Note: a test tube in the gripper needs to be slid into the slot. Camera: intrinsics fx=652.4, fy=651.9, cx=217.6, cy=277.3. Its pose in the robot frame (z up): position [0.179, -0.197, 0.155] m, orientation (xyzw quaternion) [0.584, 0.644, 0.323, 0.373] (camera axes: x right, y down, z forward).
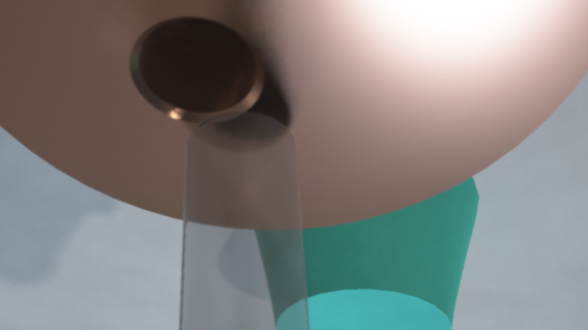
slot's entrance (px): (196, 74)
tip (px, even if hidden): (240, 148)
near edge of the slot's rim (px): (201, 24)
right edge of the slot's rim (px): (255, 83)
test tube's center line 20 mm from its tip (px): (242, 232)
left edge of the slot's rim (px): (137, 65)
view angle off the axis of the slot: 42.3 degrees
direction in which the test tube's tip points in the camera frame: [0.00, -0.85, 0.52]
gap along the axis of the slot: 5.5 mm
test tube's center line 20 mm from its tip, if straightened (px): (230, 232)
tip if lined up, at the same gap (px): (192, 96)
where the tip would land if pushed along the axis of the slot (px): (243, 127)
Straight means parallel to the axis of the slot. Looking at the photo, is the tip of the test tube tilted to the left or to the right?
To the left.
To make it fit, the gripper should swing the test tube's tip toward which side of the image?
Right
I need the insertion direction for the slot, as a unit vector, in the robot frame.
[0.00, 0.00, -1.00]
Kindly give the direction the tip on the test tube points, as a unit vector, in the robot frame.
[0.01, -0.10, -0.99]
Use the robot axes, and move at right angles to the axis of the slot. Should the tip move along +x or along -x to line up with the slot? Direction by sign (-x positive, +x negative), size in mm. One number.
+12.1
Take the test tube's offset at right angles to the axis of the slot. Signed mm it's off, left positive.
-10.1 mm
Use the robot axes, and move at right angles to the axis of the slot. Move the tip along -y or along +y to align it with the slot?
-y
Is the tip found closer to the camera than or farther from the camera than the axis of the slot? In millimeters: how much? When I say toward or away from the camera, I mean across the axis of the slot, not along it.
11.5 mm farther
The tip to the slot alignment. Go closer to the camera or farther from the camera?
closer
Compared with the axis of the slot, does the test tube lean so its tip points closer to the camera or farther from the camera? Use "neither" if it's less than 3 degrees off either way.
neither
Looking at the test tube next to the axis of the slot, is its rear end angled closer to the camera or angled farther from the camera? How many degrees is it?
0.9 degrees closer
